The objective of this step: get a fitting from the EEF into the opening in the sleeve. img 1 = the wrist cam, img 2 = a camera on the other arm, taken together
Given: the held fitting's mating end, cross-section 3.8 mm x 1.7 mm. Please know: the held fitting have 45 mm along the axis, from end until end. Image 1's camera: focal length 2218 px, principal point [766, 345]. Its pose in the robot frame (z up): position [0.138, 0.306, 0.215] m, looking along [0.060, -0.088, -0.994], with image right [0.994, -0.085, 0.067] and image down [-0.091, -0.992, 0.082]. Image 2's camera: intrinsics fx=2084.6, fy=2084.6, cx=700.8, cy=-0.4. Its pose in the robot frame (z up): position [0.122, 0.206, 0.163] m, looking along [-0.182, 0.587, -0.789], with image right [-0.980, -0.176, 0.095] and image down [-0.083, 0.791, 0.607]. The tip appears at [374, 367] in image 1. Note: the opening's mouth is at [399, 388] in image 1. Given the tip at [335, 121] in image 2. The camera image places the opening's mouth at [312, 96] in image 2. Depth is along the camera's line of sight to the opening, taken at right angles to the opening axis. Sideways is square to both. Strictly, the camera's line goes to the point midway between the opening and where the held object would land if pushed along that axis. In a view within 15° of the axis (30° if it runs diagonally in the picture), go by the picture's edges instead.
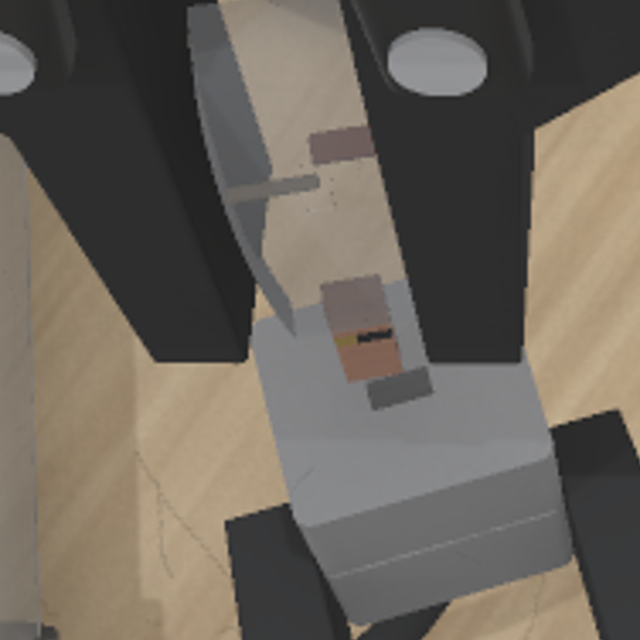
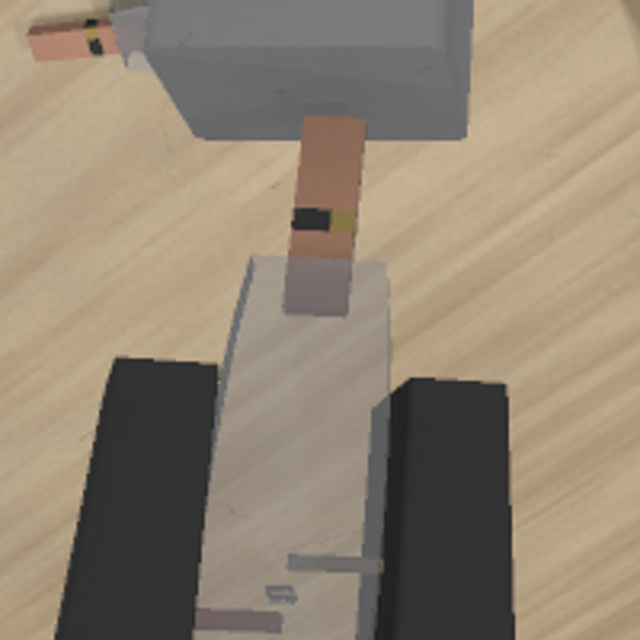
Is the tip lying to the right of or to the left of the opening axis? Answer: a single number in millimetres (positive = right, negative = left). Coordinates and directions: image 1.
-1.2
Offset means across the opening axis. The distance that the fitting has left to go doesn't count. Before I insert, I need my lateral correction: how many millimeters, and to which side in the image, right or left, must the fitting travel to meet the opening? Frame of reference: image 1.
1.2 mm, right
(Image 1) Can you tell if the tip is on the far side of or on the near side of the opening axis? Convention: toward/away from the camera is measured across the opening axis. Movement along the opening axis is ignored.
far side
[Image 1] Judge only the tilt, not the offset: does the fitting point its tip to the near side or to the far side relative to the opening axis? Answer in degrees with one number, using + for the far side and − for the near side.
+0.8
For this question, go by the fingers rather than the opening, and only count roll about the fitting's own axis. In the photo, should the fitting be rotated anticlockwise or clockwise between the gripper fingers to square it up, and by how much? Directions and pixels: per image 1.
It should be rotated 12.0° clockwise between the fingers.
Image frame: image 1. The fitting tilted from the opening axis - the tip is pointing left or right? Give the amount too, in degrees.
left, 1.5°
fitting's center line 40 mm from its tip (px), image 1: [286, 69]
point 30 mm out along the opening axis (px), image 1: [329, 185]
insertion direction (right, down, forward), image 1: [-0.02, 0.40, 0.92]
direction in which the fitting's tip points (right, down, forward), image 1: [-0.05, 0.40, 0.92]
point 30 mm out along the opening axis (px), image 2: [272, 583]
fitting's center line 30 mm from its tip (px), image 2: [283, 606]
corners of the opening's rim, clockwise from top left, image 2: [275, 89], [344, 89], [350, 102], [281, 102]
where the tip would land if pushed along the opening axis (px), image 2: [336, 105]
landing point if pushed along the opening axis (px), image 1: [376, 373]
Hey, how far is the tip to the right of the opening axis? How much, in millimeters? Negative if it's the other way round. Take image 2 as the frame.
+1.5
